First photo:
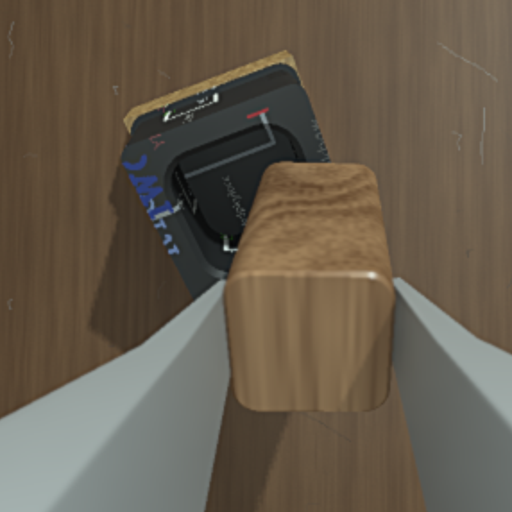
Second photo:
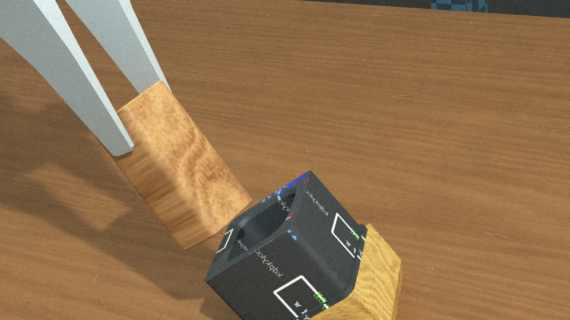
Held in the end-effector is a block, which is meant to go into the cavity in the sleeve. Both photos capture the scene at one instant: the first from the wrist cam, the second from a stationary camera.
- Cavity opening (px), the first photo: [248, 205]
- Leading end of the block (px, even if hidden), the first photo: [319, 217]
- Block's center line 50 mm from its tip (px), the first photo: [314, 296]
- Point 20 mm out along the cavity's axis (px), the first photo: [251, 226]
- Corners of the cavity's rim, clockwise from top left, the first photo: [159, 168], [284, 121], [329, 239], [215, 283]
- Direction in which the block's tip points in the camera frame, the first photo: [-0.03, -0.51, 0.86]
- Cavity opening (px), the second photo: [259, 224]
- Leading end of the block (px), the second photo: [218, 226]
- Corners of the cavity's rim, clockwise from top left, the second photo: [239, 221], [296, 185], [281, 227], [220, 264]
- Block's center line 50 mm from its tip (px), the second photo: [154, 142]
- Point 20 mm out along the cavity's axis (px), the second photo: [232, 195]
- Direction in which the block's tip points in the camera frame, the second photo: [0.59, 0.80, 0.12]
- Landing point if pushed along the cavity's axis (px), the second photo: [241, 251]
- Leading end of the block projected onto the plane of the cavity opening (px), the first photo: [312, 201]
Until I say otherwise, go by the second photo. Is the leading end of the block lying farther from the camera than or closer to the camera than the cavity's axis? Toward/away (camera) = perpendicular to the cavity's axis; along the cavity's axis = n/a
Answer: Closer
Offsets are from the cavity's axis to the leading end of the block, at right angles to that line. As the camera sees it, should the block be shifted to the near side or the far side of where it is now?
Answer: the far side
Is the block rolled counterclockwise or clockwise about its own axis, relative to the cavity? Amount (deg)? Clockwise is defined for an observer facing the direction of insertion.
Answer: Clockwise, 20 degrees
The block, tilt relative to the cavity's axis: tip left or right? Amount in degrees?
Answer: Left, 5 degrees
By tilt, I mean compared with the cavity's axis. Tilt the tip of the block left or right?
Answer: Right
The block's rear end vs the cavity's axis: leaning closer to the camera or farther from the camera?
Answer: Farther
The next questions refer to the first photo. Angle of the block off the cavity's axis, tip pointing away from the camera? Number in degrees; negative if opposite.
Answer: -1
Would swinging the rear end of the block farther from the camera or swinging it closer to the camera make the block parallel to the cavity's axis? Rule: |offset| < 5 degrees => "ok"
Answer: ok
